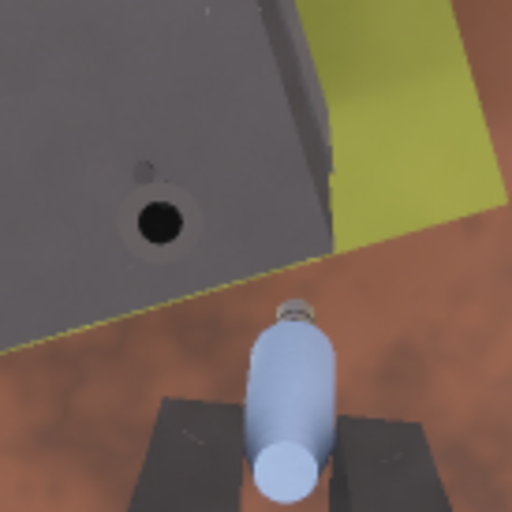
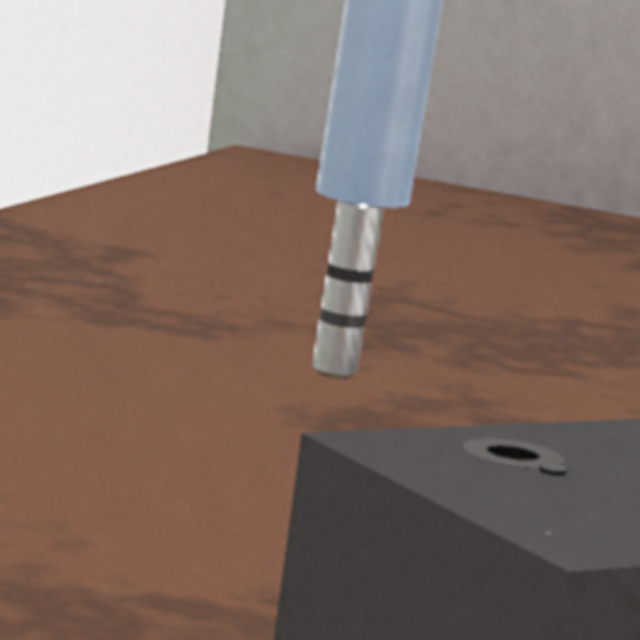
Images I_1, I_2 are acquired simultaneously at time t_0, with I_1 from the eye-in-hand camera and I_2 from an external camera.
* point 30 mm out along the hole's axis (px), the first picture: [136, 316]
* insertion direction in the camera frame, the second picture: [-0.11, 0.95, 0.30]
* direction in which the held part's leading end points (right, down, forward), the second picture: [-0.13, 0.94, 0.30]
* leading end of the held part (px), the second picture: [333, 375]
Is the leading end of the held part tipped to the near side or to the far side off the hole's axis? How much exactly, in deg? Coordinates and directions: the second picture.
0°
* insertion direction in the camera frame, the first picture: [-0.03, -0.22, 0.98]
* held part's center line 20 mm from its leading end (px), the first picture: [291, 383]
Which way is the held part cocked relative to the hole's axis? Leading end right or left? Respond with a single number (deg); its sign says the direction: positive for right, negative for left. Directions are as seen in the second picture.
-1
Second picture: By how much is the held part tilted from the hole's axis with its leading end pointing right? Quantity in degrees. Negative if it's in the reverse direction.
-1
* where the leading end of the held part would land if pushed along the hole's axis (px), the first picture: [295, 305]
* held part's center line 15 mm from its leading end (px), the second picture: [364, 183]
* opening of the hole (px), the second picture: [513, 453]
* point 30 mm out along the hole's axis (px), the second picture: [576, 56]
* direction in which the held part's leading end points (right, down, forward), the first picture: [-0.01, -0.21, 0.98]
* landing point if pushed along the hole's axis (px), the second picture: [327, 416]
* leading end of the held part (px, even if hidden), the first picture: [295, 315]
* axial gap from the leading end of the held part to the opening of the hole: 0.34 cm
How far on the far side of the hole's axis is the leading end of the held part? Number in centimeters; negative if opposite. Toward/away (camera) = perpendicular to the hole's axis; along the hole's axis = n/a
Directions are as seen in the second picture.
0.31
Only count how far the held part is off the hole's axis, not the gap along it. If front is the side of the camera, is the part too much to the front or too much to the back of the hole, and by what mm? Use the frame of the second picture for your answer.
Too much to the back, 3.1 mm.
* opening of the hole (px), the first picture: [160, 222]
